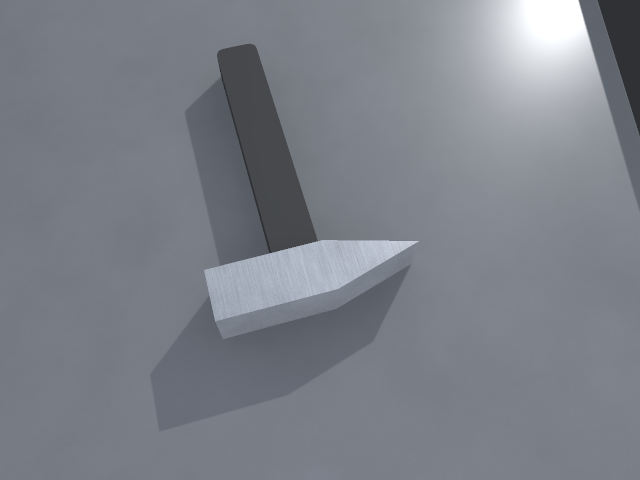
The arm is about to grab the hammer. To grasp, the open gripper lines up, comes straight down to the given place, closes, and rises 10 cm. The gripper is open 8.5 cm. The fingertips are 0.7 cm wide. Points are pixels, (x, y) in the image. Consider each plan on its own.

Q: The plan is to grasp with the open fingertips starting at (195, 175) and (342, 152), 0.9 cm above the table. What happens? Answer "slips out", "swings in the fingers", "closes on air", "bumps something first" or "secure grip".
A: swings in the fingers

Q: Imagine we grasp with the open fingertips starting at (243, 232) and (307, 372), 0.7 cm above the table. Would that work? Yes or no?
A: Yes

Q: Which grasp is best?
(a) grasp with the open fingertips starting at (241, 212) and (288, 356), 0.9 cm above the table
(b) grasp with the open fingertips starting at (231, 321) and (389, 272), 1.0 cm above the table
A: (a)

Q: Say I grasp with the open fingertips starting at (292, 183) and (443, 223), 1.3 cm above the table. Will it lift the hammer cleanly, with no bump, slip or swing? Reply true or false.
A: false

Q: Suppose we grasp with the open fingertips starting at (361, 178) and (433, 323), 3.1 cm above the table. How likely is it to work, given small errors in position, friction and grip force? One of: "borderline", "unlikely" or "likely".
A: unlikely

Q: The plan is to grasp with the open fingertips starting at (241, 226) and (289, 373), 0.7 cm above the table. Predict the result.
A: It's held firmly, and lifts cleanly.
